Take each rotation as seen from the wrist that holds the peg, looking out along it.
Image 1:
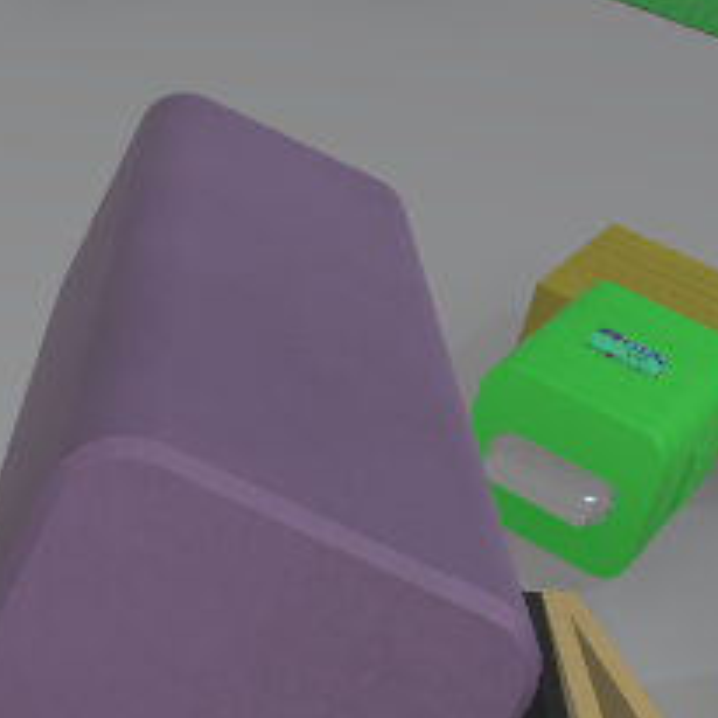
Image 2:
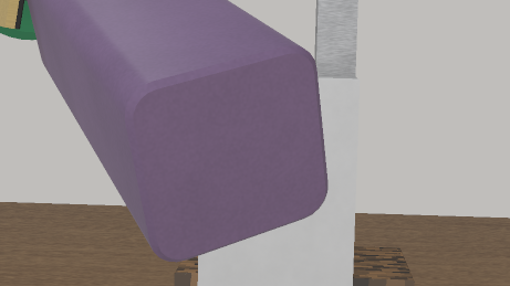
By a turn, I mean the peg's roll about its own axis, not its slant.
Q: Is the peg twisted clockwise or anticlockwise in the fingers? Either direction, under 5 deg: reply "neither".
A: clockwise
